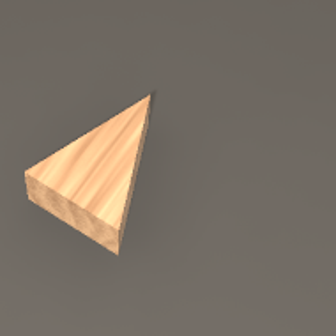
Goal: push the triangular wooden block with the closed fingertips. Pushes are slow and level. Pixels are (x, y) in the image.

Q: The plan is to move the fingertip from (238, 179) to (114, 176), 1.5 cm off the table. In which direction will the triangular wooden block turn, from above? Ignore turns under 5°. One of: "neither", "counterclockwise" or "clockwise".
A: neither

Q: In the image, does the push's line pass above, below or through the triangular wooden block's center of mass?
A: Through it
